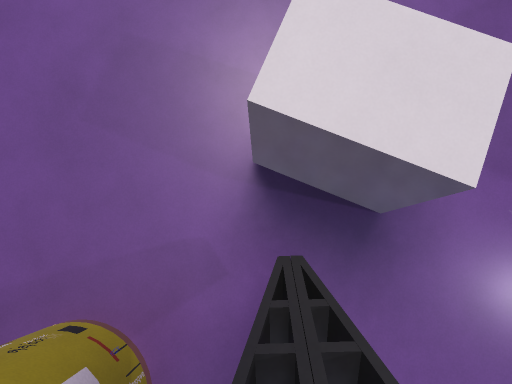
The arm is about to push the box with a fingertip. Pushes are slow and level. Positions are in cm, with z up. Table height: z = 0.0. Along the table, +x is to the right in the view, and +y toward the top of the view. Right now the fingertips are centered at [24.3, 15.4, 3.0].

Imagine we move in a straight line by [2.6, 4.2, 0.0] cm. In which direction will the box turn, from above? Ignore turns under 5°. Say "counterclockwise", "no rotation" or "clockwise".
counterclockwise
